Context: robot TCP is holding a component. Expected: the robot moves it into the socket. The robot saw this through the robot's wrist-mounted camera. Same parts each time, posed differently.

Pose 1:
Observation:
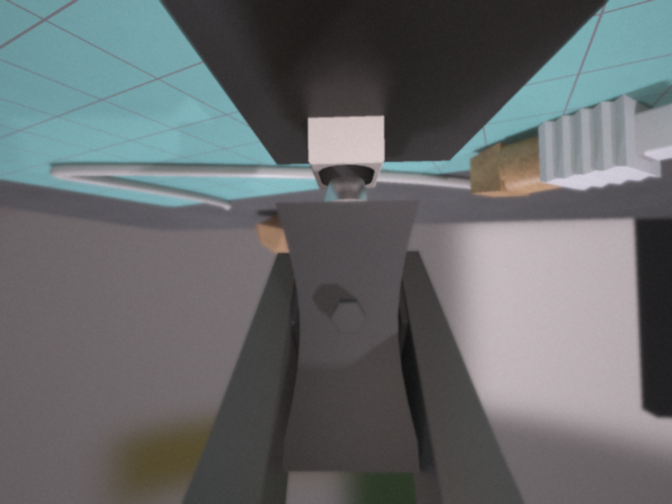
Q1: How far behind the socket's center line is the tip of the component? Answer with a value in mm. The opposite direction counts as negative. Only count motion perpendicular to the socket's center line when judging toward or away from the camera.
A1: 0.0
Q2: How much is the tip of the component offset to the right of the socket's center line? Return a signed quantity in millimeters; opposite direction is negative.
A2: 0.0
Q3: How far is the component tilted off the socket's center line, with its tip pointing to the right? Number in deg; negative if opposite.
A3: 0
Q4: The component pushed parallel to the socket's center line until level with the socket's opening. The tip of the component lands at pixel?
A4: (346,177)
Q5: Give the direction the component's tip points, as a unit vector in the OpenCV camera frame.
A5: [-0.01, -1.00, 0.03]

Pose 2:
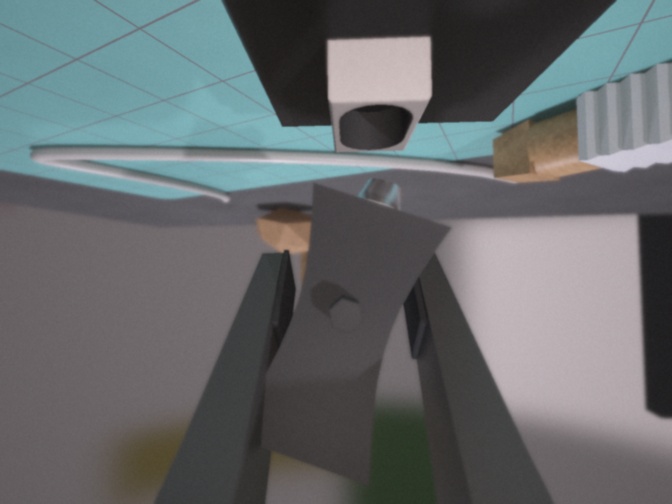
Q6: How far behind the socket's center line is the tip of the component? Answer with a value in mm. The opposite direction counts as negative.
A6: 16.8
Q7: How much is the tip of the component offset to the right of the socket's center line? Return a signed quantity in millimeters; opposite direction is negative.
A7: 1.6
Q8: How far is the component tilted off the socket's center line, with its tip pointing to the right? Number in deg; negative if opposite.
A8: 19
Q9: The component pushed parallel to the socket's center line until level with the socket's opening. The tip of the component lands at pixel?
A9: (382,160)
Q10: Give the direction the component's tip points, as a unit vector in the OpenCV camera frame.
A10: [0.31, -0.95, 0.02]

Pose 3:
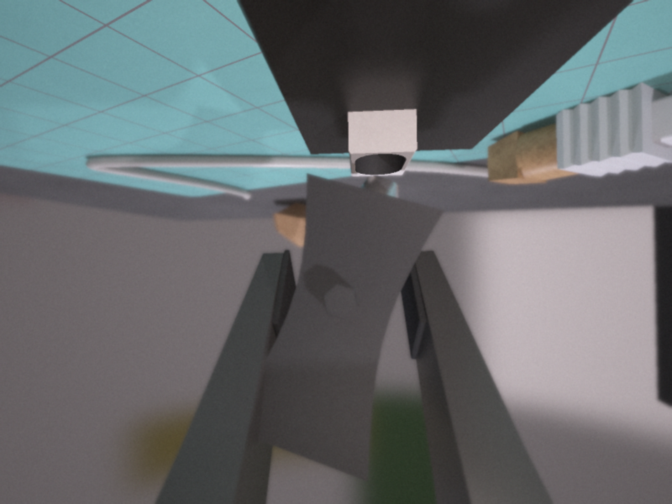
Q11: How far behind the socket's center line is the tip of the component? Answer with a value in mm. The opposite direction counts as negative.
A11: -6.6
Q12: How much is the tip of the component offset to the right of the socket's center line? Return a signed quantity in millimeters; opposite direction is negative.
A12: 0.5
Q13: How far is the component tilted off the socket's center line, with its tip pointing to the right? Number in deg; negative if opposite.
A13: 17
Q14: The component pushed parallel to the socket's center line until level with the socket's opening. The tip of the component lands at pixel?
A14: (381,157)
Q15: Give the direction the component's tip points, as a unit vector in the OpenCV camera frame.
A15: [0.30, -0.95, 0.09]

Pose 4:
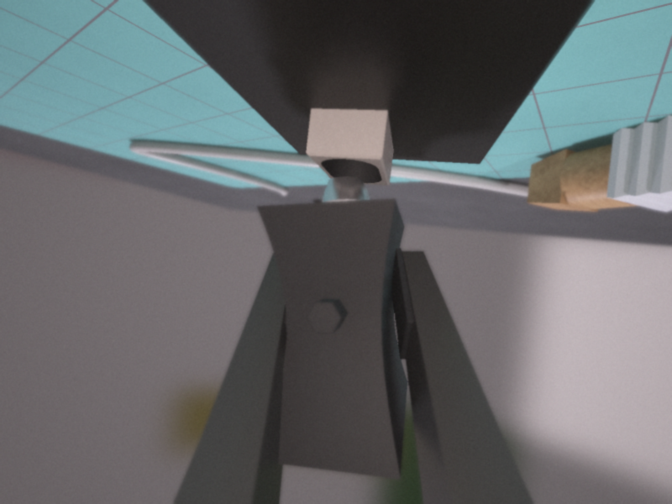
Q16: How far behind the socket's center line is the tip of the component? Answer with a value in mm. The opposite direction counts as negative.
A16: 2.0
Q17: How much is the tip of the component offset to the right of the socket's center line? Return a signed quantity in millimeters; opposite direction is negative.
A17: -0.8
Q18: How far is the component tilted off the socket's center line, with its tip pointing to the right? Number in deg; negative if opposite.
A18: -7
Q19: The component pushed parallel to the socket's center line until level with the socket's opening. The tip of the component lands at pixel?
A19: (349,174)
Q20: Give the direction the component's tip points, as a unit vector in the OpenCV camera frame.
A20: [-0.01, -1.00, 0.03]

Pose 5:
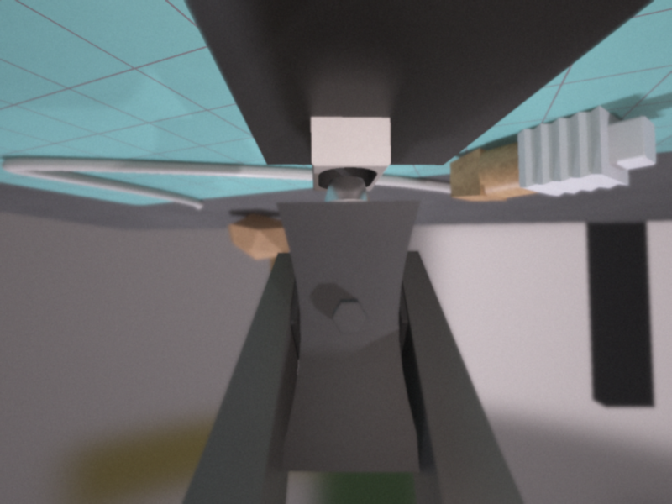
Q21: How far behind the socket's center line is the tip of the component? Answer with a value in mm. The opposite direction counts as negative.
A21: 2.8
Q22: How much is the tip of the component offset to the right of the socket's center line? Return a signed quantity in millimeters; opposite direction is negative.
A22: 0.1
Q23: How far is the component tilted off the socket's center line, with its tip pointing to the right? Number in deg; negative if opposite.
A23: 0
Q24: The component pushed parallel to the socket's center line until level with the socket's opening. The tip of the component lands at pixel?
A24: (346,183)
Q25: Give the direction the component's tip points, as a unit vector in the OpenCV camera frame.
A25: [-0.01, -1.00, 0.03]

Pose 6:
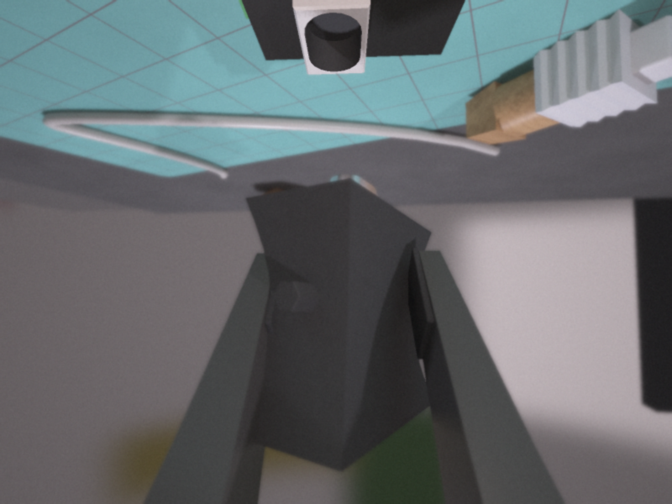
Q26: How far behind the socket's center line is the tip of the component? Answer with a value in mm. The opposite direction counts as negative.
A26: 4.6
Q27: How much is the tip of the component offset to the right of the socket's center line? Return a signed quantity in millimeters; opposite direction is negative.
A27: 3.9
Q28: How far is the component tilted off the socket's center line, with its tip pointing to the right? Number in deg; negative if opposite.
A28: 3
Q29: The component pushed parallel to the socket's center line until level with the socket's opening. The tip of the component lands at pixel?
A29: (352,58)
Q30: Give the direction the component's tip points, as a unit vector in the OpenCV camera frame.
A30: [0.03, -0.99, 0.15]

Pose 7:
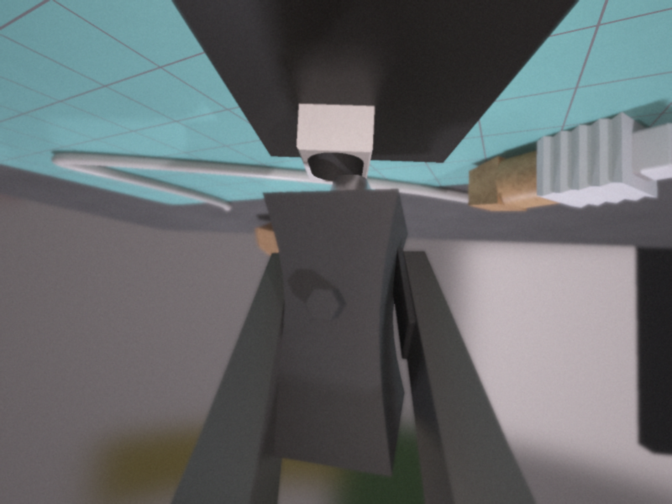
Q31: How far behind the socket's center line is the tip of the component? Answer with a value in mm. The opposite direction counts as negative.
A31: 1.8
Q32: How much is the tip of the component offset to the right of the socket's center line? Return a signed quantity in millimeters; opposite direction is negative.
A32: 3.9
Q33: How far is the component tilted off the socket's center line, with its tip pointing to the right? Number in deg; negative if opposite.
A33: 0
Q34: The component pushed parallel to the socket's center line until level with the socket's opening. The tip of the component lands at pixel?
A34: (354,172)
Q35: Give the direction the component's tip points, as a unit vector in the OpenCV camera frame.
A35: [0.04, -0.99, 0.11]

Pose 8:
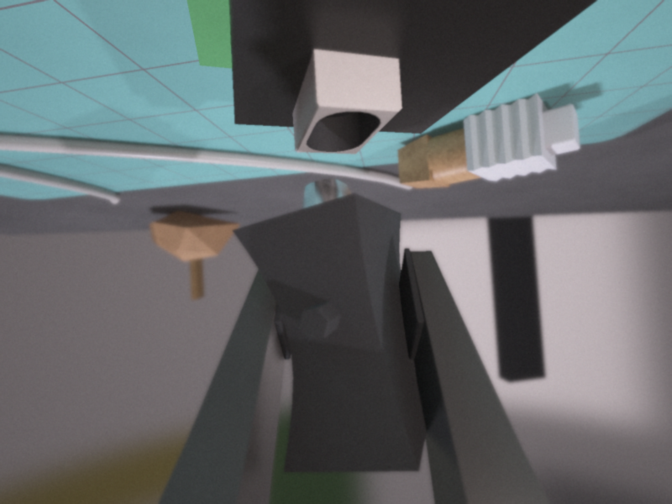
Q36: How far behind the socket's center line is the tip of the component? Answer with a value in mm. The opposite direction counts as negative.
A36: 10.7
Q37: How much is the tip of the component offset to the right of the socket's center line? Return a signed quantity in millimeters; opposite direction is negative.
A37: -3.5
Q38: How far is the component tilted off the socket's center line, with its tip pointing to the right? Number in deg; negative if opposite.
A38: -9
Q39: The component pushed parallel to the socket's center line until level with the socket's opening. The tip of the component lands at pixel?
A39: (324,154)
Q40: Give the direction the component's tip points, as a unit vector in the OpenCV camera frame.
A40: [-0.22, -0.97, 0.05]
